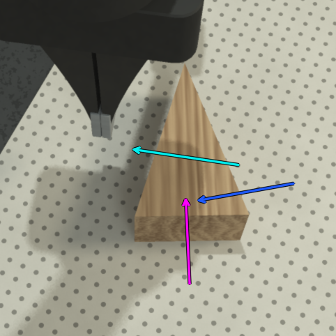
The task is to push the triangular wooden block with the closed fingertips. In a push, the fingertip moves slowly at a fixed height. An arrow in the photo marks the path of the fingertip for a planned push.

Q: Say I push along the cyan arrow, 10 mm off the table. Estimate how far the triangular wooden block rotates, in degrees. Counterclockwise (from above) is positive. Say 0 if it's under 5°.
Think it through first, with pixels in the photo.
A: The push goes from [238, 164] to [133, 149].
In the photo, it goes mostly left.
The center of mass is at [187, 177]. Projected to the push's height, it's at [186, 185].
The push's line passes above the center of mass.
Pushing left, above the center of mass, turns it counterclockwise.
Answer: 50
